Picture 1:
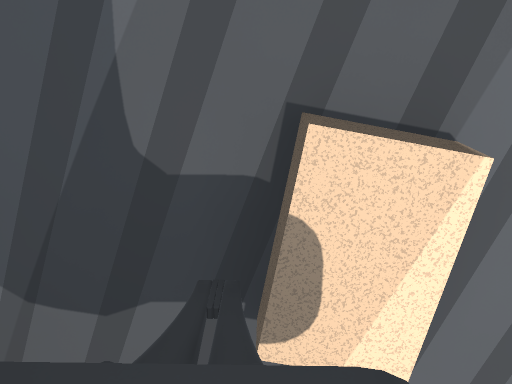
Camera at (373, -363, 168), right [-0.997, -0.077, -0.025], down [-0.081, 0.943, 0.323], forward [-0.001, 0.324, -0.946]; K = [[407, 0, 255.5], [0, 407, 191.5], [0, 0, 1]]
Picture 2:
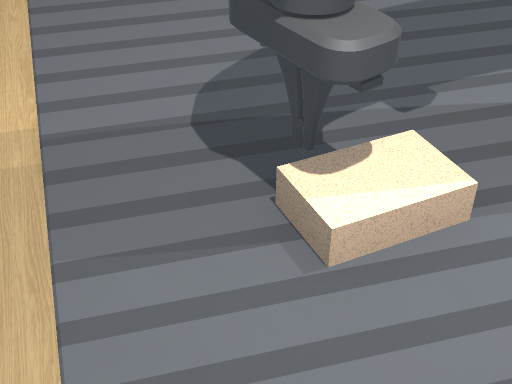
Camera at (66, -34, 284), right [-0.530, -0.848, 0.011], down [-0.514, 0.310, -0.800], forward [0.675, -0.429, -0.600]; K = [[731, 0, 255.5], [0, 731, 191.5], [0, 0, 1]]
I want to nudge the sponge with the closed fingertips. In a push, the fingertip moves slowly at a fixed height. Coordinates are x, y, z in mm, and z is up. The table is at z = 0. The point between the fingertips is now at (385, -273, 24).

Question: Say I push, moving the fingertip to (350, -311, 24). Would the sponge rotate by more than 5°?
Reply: Yes
